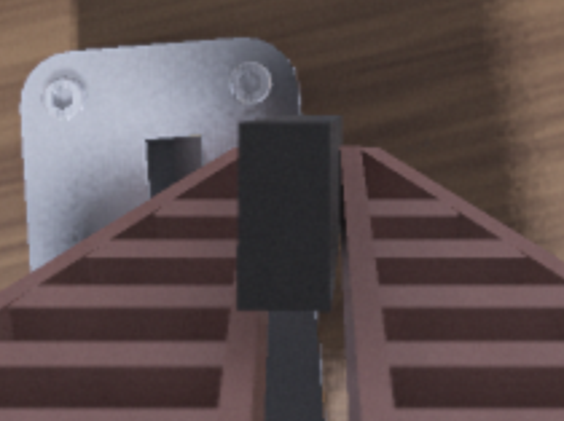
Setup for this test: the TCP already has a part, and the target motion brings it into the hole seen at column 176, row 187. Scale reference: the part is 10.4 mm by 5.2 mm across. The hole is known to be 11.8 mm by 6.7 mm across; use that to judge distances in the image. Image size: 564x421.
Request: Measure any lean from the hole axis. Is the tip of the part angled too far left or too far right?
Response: Too far right
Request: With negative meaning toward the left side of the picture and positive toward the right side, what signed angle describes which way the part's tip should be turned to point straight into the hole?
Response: -3°
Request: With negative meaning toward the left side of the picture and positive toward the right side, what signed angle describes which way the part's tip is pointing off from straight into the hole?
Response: +3°
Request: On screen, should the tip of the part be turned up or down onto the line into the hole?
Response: up
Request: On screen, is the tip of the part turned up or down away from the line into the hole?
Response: down
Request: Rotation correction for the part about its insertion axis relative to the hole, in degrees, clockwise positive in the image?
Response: -5
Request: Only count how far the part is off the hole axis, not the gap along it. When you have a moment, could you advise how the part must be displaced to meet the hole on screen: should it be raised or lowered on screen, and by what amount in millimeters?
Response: Lowered, 4 mm
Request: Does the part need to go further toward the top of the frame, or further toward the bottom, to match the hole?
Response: Further toward the bottom
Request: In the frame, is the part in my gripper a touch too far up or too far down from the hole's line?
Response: up
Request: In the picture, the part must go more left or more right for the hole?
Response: More left
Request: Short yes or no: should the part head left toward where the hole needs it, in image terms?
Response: Yes
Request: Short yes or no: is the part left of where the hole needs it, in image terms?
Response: No
